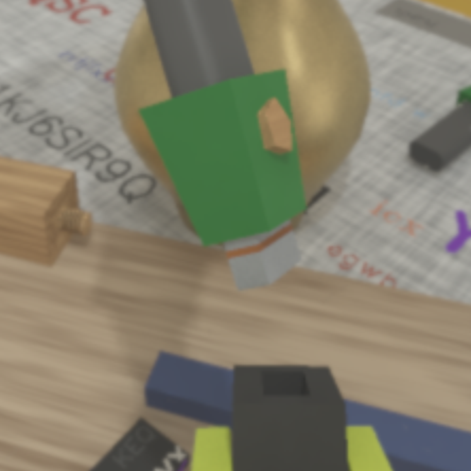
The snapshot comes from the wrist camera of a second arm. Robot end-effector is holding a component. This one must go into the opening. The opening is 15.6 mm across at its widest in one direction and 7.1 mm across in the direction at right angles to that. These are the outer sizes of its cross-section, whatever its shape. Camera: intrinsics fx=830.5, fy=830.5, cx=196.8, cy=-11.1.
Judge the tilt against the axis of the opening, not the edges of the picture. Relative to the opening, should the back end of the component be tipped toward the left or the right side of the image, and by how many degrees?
Toward the right side, 15.9 degrees
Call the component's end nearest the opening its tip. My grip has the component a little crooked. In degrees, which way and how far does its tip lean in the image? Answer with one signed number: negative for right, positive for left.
-15.9°
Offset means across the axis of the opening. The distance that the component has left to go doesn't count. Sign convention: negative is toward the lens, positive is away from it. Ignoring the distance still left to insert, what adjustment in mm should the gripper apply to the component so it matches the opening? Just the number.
-4.6
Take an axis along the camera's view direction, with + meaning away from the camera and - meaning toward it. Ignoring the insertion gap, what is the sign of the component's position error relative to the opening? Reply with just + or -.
+
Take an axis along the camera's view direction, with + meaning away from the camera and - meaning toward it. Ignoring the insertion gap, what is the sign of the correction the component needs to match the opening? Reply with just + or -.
-
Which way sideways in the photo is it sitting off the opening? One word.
left
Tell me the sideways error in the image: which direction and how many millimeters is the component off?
Left, 1.7 mm
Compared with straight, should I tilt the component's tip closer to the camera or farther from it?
Closer to the camera.
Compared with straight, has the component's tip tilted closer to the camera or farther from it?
Farther from the camera.
